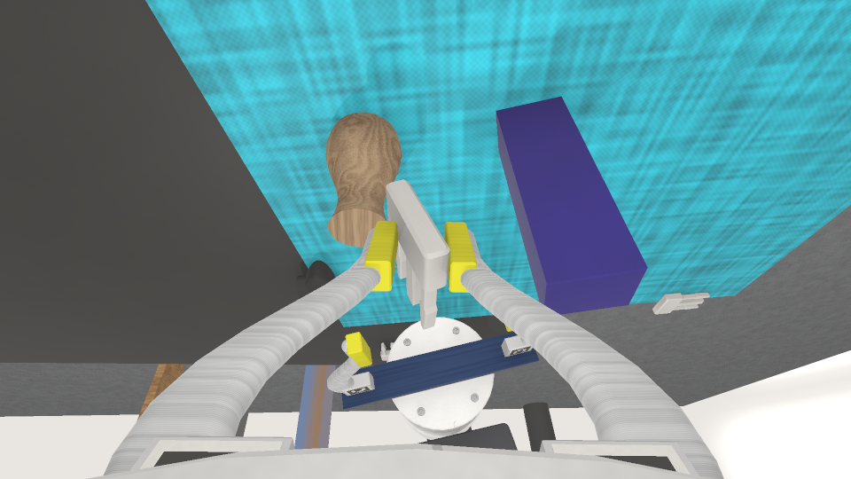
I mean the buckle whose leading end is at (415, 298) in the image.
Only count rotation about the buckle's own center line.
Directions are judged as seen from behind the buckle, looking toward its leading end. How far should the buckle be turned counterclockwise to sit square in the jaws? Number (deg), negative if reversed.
-23.0
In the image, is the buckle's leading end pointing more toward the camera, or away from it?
away
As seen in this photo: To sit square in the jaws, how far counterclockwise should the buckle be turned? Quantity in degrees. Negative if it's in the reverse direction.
-23.0
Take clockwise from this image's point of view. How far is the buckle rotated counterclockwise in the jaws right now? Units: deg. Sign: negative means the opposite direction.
23.0
